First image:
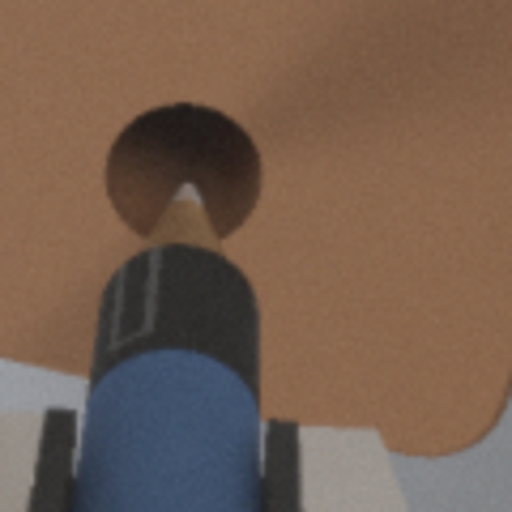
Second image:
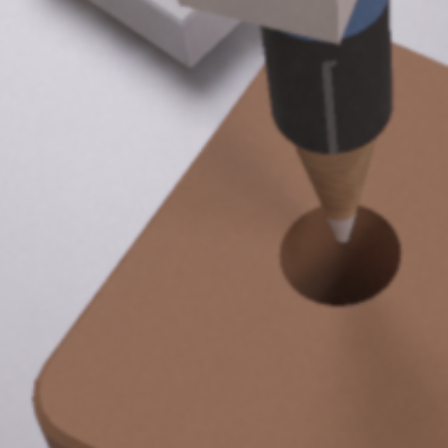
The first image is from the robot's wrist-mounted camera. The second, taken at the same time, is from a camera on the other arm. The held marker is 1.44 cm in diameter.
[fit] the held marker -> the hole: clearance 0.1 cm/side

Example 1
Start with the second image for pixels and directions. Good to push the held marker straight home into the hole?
Yes. It's lined up and straight, so push it straight in.
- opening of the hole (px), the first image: [183, 176]
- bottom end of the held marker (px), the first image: [187, 189]
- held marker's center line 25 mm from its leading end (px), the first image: [180, 297]
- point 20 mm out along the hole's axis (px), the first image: [178, 257]
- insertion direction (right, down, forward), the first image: [-0.04, -0.35, 0.93]
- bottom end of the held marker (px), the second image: [342, 237]
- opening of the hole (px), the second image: [340, 254]
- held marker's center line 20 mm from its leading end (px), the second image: [335, 148]
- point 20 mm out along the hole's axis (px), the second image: [333, 168]
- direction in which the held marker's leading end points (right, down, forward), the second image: [0.01, 0.48, 0.88]
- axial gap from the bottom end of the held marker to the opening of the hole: 5.0 mm
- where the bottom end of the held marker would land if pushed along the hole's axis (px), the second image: [344, 257]
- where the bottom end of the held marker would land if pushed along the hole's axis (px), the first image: [188, 170]
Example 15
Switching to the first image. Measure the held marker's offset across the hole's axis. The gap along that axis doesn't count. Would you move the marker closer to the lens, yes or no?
No
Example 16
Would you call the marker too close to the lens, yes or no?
Yes
